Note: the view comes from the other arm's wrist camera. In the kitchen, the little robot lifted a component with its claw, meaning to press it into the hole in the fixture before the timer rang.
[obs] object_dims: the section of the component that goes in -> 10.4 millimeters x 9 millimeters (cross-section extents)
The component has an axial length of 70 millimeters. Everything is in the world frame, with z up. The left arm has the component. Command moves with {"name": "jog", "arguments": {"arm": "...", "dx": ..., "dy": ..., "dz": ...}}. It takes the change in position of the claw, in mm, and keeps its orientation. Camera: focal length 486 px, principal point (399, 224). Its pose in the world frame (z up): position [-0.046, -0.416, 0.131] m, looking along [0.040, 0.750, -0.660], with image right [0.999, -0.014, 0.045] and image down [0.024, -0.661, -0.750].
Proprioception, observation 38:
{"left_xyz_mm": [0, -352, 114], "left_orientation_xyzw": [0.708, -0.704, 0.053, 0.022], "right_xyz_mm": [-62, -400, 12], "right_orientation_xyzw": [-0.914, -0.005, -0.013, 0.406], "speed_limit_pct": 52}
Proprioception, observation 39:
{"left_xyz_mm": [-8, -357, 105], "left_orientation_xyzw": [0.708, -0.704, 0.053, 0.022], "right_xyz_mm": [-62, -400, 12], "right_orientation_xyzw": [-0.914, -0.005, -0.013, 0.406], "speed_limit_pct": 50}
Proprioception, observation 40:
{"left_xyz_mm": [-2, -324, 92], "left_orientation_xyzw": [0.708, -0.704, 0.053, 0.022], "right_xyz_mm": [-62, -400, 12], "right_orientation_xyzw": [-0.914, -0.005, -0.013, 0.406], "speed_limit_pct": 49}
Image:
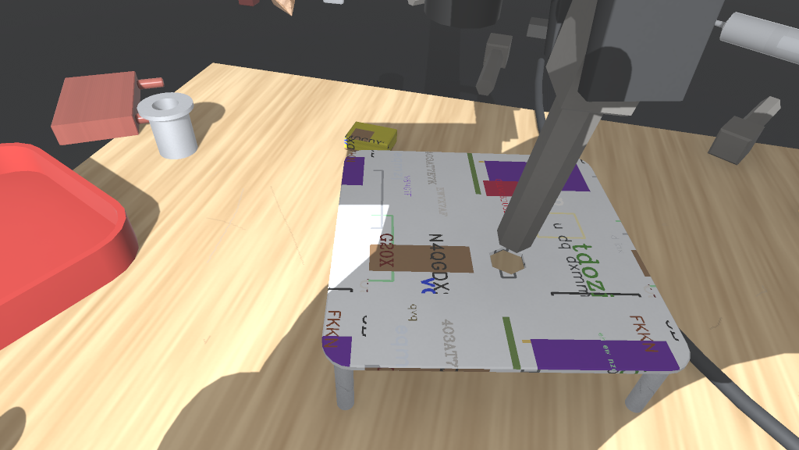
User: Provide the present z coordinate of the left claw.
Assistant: 92 mm
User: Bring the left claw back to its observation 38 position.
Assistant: {"name": "jog", "arguments": {"arm": "left", "dx": 2, "dy": -28, "dz": 22}}
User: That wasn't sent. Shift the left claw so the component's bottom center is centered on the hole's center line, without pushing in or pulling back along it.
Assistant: {"name": "jog", "arguments": {"arm": "left", "dx": 1, "dy": 3, "dz": 0}}
